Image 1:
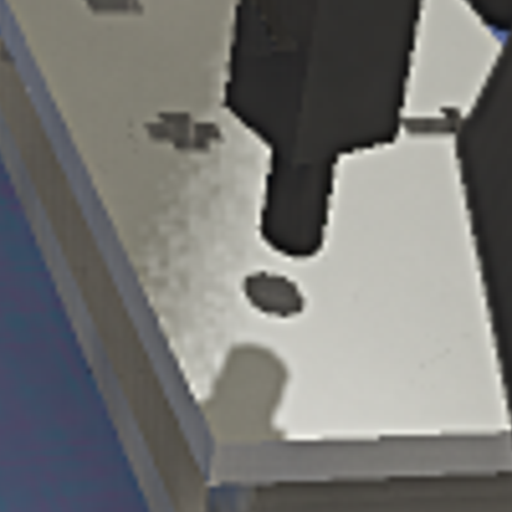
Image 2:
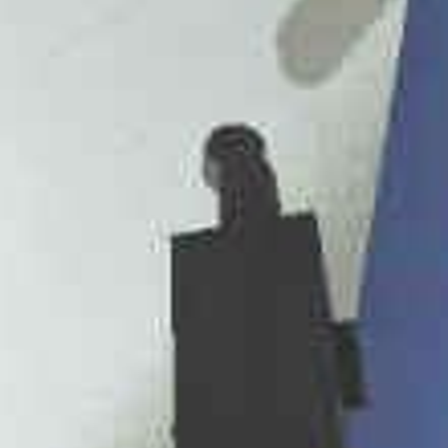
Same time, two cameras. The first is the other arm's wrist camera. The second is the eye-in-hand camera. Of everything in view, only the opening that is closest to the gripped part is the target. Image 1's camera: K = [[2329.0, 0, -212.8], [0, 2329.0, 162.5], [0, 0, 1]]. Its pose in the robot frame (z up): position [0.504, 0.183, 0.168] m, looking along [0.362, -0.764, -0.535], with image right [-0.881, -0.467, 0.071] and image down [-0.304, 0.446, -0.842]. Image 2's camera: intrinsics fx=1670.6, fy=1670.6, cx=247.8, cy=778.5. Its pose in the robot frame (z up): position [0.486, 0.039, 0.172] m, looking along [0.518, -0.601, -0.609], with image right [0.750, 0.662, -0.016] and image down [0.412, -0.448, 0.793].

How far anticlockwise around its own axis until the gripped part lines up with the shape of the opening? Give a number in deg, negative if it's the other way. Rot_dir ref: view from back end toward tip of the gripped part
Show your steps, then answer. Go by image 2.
Across its tip, its midline runs from [219, 193] to [277, 182]
Matched to the opening, that would run from [218, 186] to [277, 189]
So it's rolled about 15° anticlockwise
Answer: -15
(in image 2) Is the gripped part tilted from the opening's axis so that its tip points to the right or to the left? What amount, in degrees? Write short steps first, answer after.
Tip at [248, 187]
30 mm back along its center line: [262, 394]
If it were straight, that would be at [242, 393]
The difference has a component of 20.3 px to the right
At about 11.83 px/mm, that's 20.3 / 11.83 = 1.7 mm
Its back end leans asin(1.7 / 30) = 3° that way, so its tip points to the left
Answer: 3 deg left
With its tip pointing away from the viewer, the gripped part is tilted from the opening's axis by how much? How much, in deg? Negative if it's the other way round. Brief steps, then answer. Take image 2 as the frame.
If it were straight, the gripped part would be seen about 33° from end-on
It's seen about 33° from end-on
Its back end leans 33 - 33 = 0°
Answer: 0
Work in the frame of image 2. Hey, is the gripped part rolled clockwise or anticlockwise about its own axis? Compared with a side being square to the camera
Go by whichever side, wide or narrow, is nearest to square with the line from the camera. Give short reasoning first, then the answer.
Across its tip, its midline runs from [219, 193] to [277, 182]
Square to the camera, that would run from [218, 190] to [277, 185]
So it's rolled about 6° anticlockwise
Answer: Anticlockwise
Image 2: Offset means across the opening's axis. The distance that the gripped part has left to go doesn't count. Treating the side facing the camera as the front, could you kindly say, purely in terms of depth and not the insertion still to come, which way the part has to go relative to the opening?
Toward the back
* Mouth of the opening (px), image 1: [273, 294]
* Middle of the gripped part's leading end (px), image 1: [290, 239]
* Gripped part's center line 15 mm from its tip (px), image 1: [309, 121]
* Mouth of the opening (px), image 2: [234, 161]
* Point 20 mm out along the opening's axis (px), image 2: [230, 283]
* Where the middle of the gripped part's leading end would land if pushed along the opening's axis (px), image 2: [249, 129]
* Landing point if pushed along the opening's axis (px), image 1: [273, 313]
